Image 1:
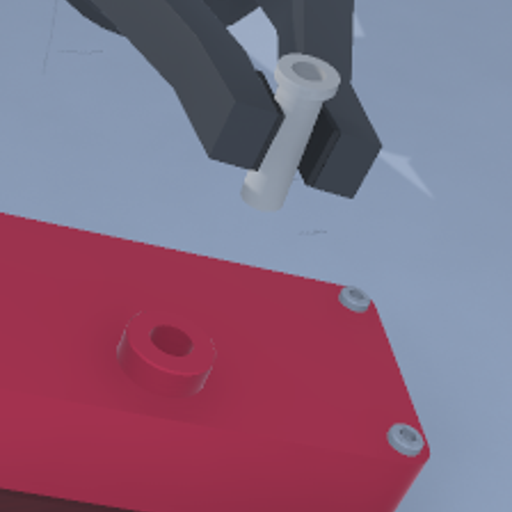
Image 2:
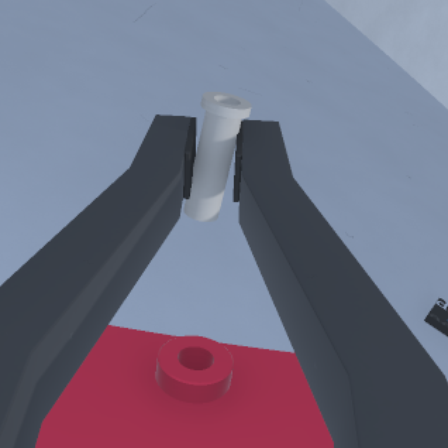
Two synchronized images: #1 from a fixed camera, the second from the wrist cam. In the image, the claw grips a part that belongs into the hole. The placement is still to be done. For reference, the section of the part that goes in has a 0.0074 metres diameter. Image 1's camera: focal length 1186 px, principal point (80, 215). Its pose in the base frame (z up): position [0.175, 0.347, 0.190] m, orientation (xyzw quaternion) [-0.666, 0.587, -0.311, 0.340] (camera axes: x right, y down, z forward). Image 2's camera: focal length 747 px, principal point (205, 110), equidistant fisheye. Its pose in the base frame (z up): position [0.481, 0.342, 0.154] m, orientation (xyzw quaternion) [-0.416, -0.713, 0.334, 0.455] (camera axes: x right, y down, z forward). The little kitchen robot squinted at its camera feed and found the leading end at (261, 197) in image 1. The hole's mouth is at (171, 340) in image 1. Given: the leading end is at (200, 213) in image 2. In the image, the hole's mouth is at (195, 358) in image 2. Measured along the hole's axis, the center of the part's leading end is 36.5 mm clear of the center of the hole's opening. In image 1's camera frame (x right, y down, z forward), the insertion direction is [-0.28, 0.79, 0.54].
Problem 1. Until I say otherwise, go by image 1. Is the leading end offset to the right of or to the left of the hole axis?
right
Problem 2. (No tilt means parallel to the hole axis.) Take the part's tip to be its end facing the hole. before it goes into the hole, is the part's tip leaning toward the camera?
no
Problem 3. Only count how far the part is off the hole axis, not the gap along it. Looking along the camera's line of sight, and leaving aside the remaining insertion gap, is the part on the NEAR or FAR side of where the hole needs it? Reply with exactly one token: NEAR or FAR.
NEAR
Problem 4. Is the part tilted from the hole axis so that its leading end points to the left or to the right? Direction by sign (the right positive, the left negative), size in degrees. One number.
3.3
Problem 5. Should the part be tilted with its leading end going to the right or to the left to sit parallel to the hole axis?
left
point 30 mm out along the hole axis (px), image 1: (227, 213)
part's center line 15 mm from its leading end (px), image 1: (288, 125)
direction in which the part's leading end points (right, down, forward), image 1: [-0.19, 0.76, 0.62]
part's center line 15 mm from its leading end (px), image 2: (216, 148)
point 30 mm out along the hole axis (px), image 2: (211, 250)
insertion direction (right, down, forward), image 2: [-0.11, 0.92, 0.36]
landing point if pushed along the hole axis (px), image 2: (183, 347)
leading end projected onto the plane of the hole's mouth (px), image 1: (190, 355)
